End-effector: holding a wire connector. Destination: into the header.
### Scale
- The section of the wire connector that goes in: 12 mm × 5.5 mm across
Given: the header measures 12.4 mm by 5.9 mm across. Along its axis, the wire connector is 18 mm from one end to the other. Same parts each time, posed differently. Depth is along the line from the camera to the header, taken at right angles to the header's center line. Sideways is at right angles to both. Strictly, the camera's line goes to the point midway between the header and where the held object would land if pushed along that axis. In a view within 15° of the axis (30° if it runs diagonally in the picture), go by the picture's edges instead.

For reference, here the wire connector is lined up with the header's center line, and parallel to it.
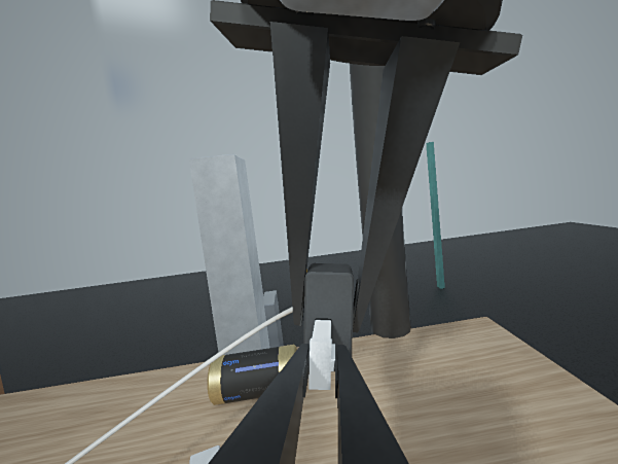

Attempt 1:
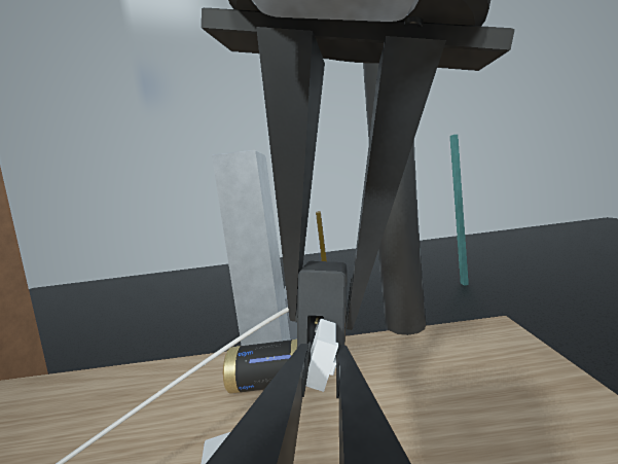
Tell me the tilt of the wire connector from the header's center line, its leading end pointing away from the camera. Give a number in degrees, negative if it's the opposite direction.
2.1

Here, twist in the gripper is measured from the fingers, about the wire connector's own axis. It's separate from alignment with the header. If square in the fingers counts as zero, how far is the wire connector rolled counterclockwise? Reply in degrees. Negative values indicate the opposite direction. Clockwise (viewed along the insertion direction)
-15.8

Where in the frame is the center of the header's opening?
[315, 333]

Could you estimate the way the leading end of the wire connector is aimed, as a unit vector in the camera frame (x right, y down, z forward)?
[0.03, -0.03, 1.00]

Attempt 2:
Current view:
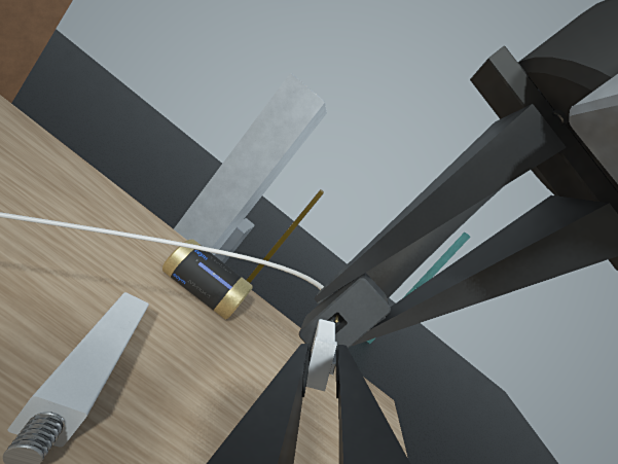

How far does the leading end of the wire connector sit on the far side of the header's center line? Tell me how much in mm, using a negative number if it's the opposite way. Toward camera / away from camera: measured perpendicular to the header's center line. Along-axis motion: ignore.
-0.5

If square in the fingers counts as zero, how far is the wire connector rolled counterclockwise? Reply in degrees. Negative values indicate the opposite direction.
-12.5

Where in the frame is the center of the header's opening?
[330, 327]

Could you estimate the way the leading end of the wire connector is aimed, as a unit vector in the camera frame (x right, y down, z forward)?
[0.03, -0.03, 1.00]

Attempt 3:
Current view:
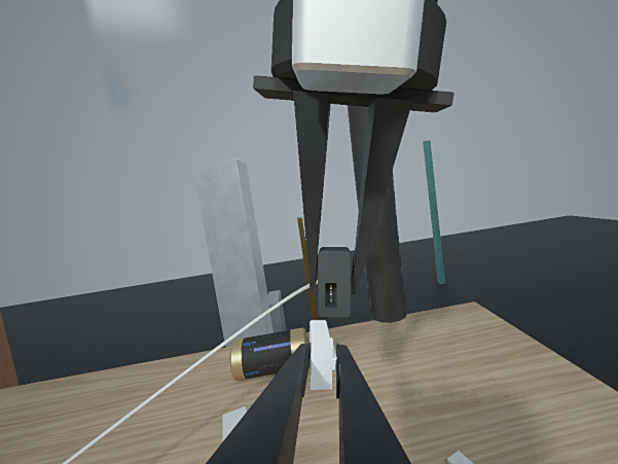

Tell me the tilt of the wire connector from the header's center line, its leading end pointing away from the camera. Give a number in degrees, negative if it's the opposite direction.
1.1

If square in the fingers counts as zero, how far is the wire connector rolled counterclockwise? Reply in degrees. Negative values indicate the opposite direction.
0.0

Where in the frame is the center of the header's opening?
[330, 295]

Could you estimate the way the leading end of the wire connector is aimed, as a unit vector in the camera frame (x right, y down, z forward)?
[-0.09, -0.02, 1.00]

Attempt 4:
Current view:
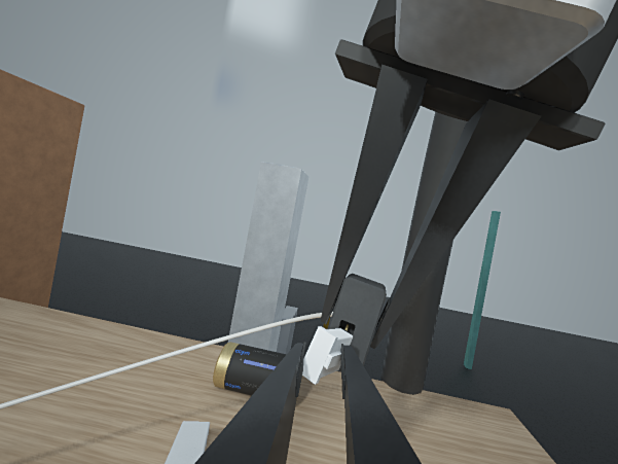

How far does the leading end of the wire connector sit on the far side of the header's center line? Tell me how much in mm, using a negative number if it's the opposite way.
0.1

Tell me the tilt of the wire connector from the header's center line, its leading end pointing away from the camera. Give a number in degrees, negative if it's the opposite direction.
6.5

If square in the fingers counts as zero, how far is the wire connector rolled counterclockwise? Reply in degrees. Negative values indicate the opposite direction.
-25.3

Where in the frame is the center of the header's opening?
[343, 338]

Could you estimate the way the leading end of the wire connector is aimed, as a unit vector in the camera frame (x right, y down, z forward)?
[0.39, 0.30, 0.87]

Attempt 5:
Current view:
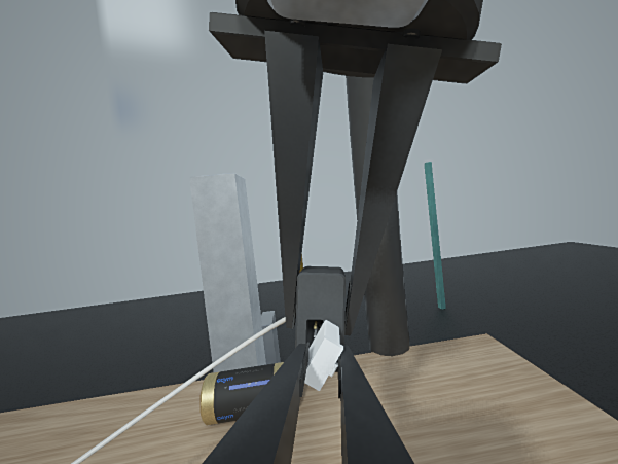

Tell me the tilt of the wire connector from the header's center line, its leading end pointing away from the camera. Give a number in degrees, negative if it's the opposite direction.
-1.2

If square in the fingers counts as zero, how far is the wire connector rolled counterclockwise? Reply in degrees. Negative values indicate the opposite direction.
-28.2

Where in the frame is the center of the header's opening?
[314, 337]

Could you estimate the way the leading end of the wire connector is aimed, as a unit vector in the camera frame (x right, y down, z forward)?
[0.02, 0.02, 1.00]

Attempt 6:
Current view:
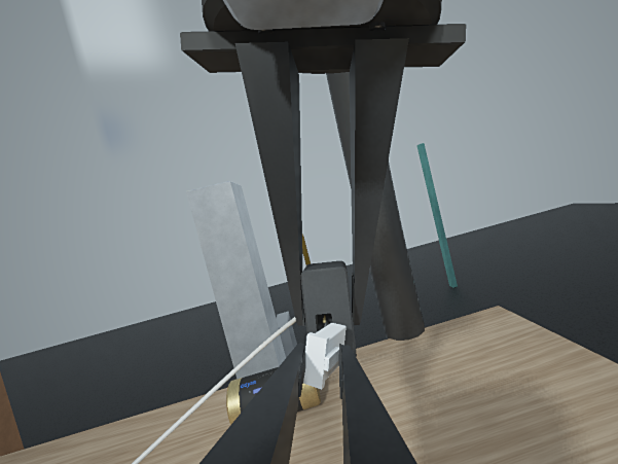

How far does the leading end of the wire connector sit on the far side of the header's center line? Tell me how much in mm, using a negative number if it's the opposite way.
1.5

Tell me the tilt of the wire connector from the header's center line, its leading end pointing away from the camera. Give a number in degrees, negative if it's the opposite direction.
3.7

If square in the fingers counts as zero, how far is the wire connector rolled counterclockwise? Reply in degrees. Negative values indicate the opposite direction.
-4.7

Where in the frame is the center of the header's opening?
[325, 331]

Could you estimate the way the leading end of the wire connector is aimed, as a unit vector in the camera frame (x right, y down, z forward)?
[0.39, 0.09, 0.92]

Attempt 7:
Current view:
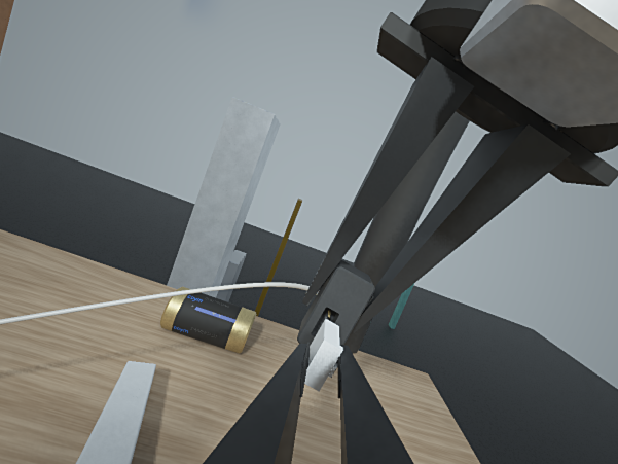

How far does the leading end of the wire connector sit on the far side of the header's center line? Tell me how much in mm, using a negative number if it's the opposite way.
0.0

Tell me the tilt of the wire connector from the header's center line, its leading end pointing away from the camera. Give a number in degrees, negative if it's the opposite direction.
0.0

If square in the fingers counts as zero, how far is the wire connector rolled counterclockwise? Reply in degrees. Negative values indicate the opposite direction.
-28.1

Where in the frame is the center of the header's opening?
[325, 324]

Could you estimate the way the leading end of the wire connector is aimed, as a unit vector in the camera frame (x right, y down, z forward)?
[0.03, -0.03, 1.00]
